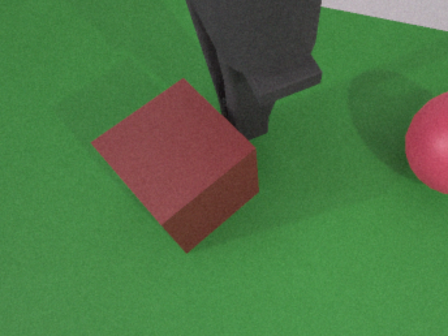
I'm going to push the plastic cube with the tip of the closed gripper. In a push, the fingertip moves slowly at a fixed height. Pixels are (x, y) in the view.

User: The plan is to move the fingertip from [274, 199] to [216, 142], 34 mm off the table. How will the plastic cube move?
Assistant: It slides, and turns counterclockwise by about 40° (seen from above).
